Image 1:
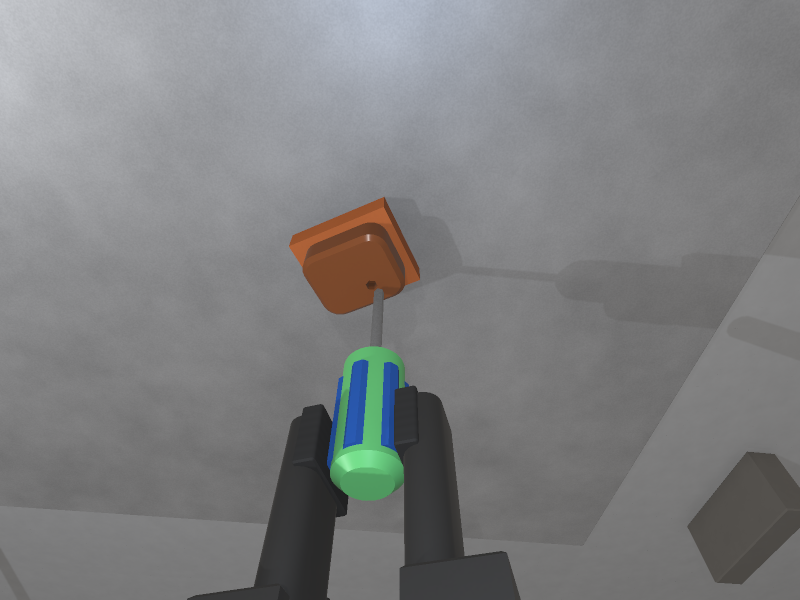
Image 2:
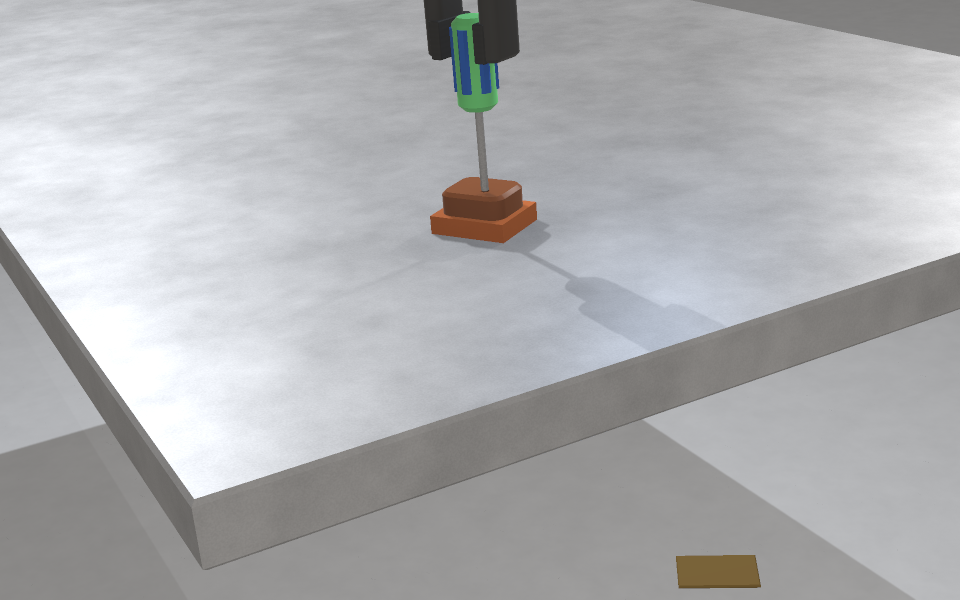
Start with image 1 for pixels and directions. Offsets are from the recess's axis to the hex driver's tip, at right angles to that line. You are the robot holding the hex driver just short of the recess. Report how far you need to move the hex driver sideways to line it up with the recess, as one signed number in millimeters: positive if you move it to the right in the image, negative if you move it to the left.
-3 mm

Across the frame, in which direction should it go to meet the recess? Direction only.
left

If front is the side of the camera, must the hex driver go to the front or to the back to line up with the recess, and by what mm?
To the front, 2 mm.

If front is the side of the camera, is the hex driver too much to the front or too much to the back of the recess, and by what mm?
Too much to the back, 2 mm.
